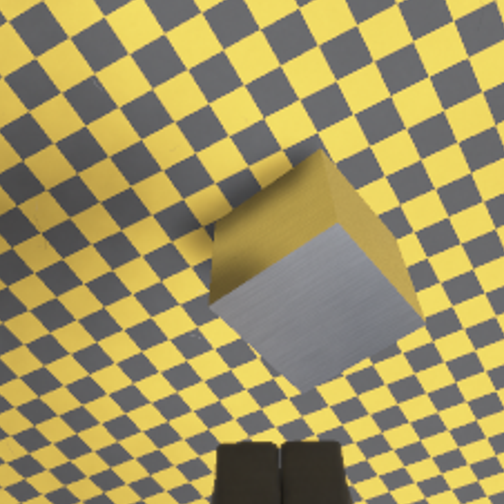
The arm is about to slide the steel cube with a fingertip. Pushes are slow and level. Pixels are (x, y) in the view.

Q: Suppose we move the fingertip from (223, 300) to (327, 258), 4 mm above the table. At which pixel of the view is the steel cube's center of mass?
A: (311, 268)

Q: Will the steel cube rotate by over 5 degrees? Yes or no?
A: Yes
